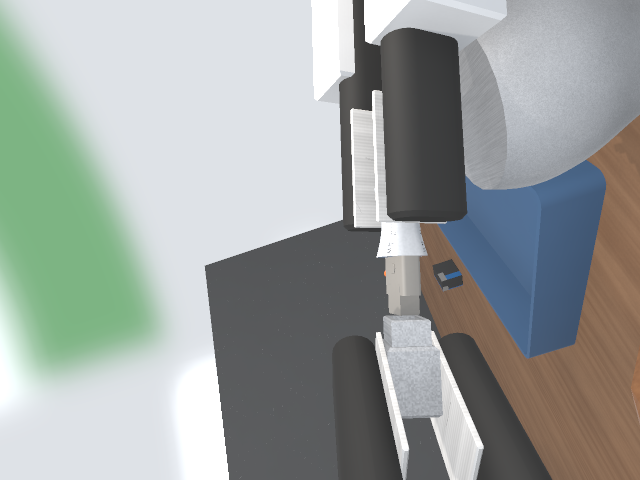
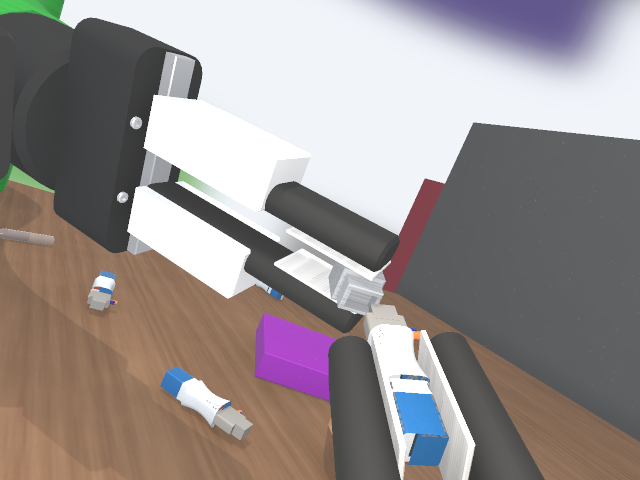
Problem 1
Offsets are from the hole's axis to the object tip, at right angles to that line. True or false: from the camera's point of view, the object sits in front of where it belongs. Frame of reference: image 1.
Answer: False
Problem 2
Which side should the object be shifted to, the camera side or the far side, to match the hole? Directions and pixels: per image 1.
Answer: The camera side, 8.0 mm.
